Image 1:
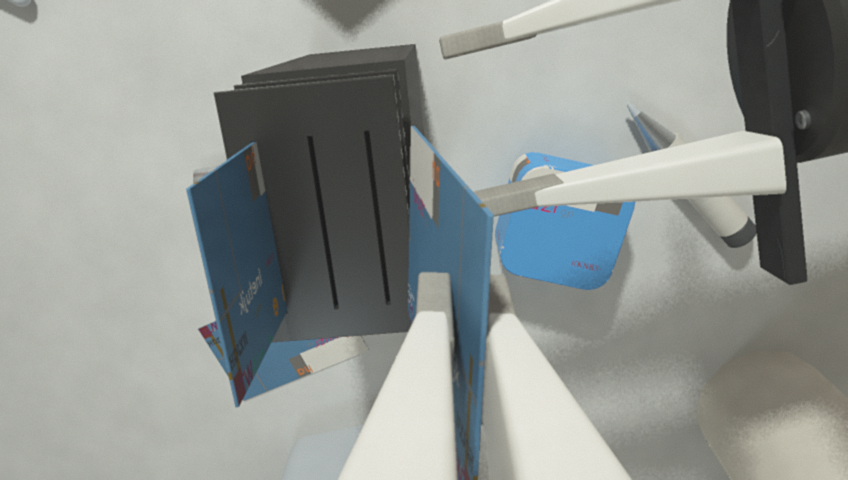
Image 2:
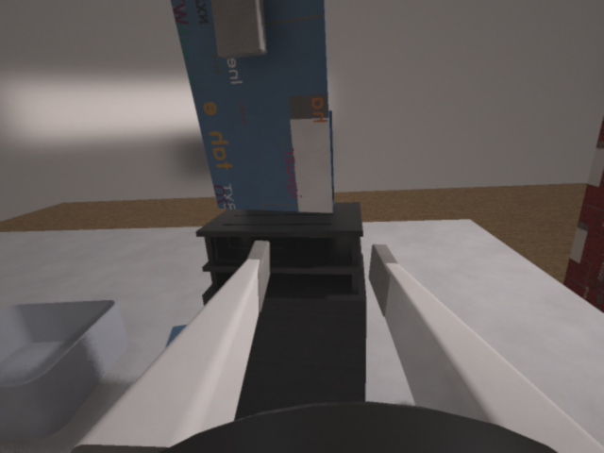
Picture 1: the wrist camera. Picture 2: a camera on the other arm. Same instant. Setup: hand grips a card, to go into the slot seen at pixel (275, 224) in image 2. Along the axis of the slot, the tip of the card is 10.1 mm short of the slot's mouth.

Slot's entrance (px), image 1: (378, 222)
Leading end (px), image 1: (411, 222)
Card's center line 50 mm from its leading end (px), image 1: (441, 291)
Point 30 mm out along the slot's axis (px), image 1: (367, 258)
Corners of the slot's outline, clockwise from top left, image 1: (364, 133), (369, 133), (390, 302), (385, 303)
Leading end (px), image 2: (272, 210)
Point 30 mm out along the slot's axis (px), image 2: (269, 162)
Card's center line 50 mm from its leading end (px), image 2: (255, 88)
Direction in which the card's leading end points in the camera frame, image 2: [0.08, 0.88, 0.47]
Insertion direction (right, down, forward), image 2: [0.06, 0.95, 0.32]
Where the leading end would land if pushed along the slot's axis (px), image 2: (274, 231)
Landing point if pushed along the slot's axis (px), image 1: (412, 211)
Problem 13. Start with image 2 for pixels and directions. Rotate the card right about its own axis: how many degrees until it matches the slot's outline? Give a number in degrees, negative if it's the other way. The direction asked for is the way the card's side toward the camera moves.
7
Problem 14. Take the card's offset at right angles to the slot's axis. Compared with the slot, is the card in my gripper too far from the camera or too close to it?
It's too close to the camera.
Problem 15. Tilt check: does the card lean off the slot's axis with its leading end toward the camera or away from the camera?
Away
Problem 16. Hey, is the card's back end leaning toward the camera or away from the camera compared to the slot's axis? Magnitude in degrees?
Toward, 9 degrees
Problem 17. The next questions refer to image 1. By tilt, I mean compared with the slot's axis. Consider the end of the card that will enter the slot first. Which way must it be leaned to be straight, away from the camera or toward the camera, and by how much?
Toward the camera, 3°
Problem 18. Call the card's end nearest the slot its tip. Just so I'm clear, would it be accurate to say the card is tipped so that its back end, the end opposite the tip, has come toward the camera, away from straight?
Yes
